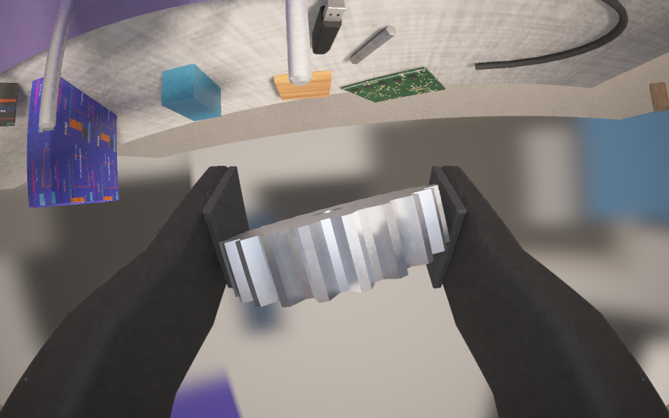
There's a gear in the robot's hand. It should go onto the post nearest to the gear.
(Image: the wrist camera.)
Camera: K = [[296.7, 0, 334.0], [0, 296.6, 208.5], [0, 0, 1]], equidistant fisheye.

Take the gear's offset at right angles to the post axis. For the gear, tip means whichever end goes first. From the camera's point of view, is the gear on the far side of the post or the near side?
The far side
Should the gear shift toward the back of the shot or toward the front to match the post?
Toward the front
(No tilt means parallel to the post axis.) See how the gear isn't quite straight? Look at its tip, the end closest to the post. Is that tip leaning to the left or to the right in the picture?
Left
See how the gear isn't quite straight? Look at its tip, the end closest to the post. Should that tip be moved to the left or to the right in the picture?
Right
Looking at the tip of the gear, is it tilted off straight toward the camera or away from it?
Away
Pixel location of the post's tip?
(300, 83)
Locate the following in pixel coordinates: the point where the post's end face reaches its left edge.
(293, 83)
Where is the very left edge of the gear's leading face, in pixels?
(234, 236)
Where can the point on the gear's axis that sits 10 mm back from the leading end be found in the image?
(339, 254)
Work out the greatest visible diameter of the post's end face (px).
15
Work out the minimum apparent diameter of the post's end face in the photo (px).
5
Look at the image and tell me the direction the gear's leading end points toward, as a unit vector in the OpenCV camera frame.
[-0.26, -0.97, -0.04]
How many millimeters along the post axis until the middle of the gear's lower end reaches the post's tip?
29.0 mm
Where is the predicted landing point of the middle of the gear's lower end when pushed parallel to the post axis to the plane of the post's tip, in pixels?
(317, 83)
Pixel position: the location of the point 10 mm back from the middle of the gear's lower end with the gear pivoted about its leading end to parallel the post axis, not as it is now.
(331, 255)
